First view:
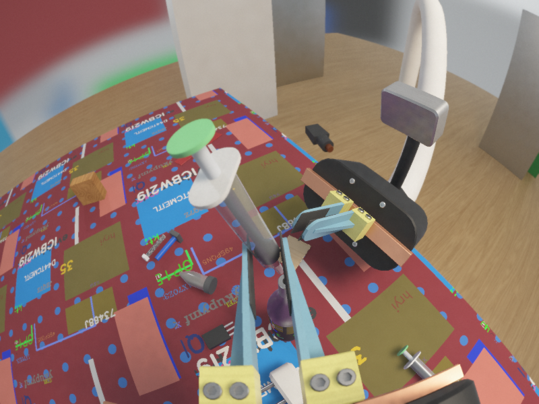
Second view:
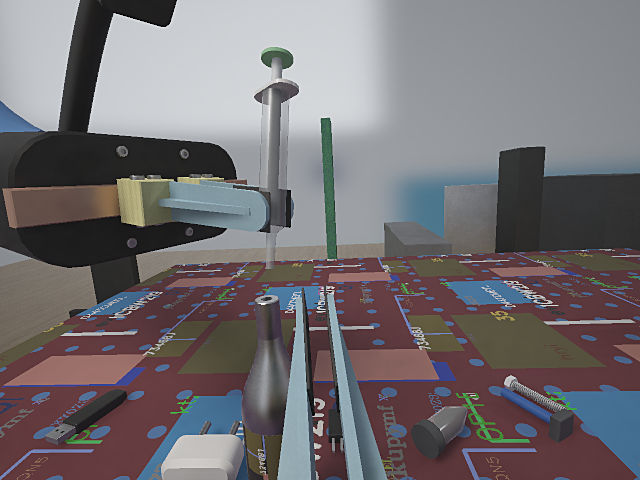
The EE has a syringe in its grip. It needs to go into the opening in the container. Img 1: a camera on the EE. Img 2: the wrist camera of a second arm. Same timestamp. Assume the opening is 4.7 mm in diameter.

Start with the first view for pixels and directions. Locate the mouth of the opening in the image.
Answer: [286, 281]

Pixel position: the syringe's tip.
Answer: [281, 271]

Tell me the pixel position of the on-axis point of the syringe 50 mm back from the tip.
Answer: [245, 221]

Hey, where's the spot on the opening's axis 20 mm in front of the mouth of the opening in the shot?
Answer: [286, 264]

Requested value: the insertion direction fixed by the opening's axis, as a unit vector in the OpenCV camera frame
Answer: [0.05, 0.67, 0.74]

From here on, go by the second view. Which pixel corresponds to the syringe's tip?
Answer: [269, 269]

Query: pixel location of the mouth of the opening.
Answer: [266, 298]

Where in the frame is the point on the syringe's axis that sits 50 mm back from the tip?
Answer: [274, 150]

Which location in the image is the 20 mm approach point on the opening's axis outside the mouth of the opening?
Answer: [262, 251]

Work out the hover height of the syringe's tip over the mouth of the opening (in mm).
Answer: 12.1 mm

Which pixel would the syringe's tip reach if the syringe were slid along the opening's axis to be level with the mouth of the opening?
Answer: [272, 296]

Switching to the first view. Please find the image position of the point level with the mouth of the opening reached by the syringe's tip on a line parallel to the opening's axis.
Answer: [281, 280]

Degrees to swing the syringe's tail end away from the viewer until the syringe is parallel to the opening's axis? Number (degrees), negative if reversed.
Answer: 4

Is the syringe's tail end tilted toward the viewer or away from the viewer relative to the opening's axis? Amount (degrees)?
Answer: Toward, 4°

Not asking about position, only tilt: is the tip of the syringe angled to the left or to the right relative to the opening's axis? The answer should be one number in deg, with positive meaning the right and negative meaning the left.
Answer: 13

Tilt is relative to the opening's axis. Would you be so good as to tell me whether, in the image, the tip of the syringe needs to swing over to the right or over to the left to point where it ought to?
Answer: It needs to swing 13° over to the left.

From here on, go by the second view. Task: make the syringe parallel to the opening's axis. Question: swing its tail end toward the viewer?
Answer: Yes

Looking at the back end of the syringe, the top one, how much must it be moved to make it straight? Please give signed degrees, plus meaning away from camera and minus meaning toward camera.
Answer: -12°
